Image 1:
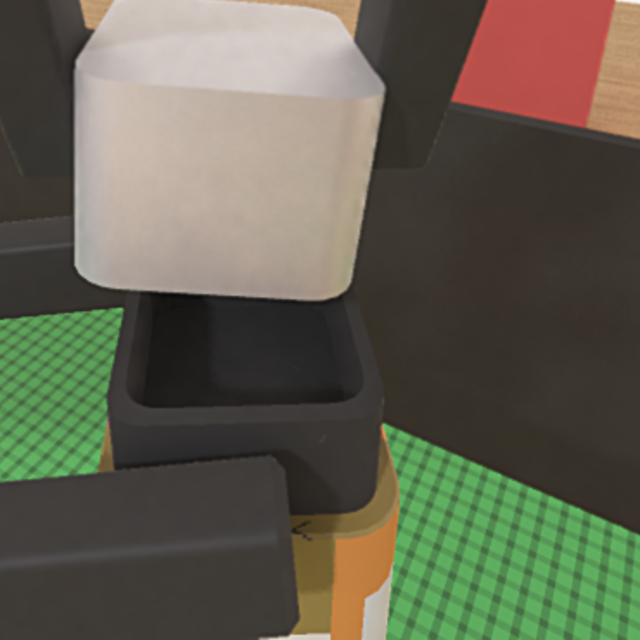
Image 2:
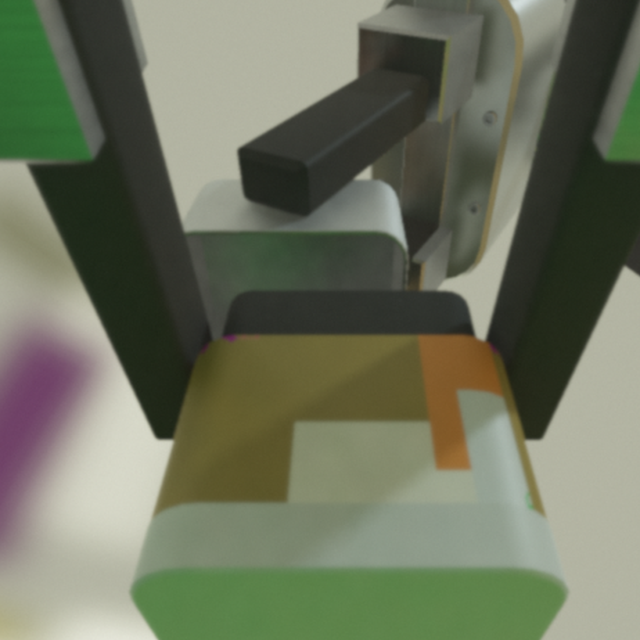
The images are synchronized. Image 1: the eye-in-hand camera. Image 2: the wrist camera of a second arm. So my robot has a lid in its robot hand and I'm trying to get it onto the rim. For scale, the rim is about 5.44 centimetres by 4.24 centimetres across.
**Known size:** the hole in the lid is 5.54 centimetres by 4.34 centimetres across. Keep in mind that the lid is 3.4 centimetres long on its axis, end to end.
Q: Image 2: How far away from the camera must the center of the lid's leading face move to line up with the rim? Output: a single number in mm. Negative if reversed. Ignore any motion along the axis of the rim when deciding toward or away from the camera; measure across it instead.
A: 3.3
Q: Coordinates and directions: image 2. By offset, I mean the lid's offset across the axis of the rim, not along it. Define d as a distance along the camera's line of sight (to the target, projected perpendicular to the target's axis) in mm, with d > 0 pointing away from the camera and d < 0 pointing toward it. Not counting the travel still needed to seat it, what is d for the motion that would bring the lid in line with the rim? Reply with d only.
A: 3.3
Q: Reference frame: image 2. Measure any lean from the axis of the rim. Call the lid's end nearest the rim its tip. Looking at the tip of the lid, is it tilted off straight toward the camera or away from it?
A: Toward
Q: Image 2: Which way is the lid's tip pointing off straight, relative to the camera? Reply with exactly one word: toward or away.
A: toward
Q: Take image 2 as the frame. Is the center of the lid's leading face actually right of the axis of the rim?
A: No
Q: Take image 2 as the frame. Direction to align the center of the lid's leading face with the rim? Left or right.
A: Right
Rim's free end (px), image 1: [241, 306]
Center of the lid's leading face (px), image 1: [214, 205]
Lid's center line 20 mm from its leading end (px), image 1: [223, 109]
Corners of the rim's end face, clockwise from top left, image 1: [139, 230], [334, 225], [393, 418], [100, 427]
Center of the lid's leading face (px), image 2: [292, 315]
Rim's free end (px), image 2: [349, 361]
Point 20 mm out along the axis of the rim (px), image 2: [349, 311]
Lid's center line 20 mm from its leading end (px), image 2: [297, 277]
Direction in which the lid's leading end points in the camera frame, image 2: [0.00, 0.64, -0.77]
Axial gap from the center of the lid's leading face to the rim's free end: 12.6 mm
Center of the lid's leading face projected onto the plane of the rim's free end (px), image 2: [288, 347]
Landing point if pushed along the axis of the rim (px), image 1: [216, 261]
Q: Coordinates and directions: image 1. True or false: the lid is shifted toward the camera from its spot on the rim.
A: False
